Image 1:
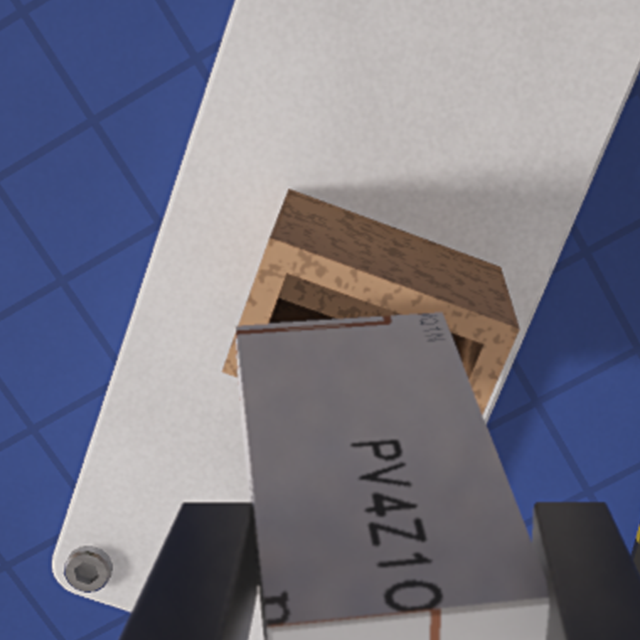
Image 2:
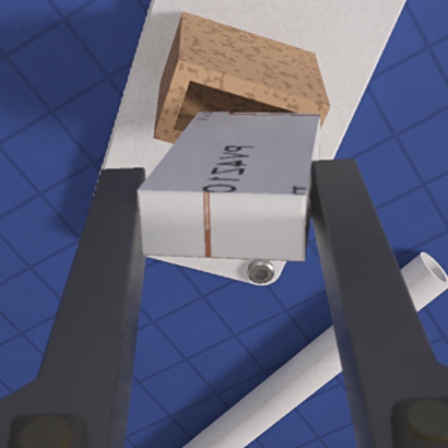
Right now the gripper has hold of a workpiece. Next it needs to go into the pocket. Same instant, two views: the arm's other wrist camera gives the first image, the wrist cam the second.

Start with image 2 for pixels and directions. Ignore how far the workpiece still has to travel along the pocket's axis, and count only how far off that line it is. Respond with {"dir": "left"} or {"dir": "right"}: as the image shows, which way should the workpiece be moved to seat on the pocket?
{"dir": "left"}

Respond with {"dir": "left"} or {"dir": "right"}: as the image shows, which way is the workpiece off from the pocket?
{"dir": "right"}

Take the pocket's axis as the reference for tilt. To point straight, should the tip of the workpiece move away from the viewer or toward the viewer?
toward

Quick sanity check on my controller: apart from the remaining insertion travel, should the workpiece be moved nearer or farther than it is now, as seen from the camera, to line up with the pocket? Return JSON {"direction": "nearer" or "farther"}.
{"direction": "nearer"}

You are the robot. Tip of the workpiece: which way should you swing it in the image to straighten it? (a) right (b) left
b

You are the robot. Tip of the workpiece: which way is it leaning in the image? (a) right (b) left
a

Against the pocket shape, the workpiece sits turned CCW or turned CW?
CCW
